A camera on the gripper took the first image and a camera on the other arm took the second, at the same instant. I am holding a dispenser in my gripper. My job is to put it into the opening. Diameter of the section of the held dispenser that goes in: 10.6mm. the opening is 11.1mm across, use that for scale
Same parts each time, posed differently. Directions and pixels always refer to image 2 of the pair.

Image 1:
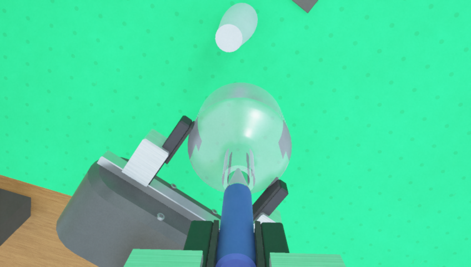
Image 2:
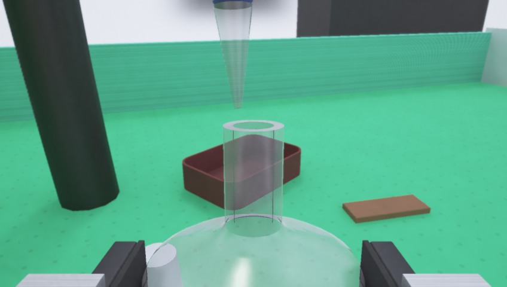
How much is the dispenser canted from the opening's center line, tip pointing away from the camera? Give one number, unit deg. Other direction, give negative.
-4
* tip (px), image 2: (237, 108)

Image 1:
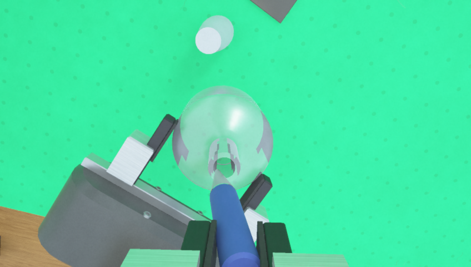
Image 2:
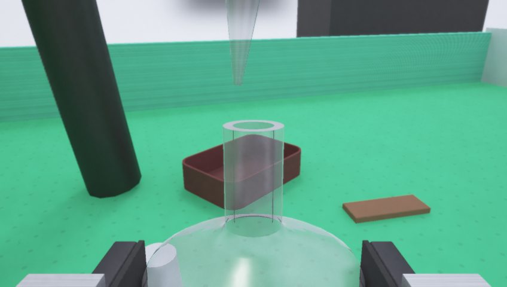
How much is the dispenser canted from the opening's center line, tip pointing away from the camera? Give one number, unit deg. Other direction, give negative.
-3
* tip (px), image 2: (237, 85)

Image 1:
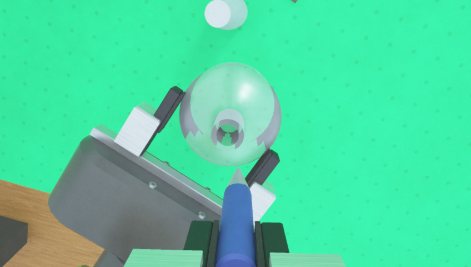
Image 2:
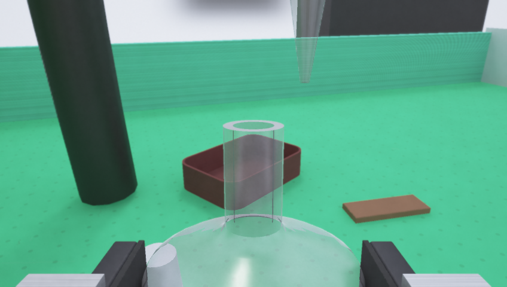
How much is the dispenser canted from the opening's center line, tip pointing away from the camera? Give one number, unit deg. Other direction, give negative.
0
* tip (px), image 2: (304, 82)

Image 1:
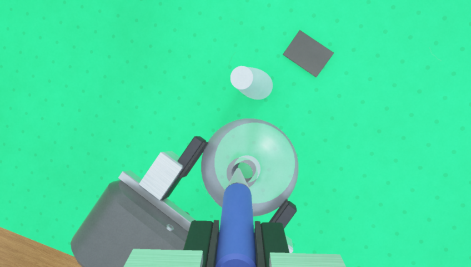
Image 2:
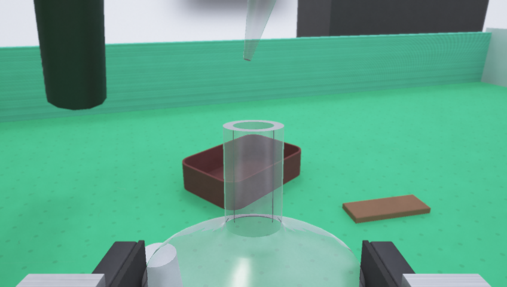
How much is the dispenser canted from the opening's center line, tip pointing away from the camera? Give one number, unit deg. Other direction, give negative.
10
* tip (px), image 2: (247, 59)
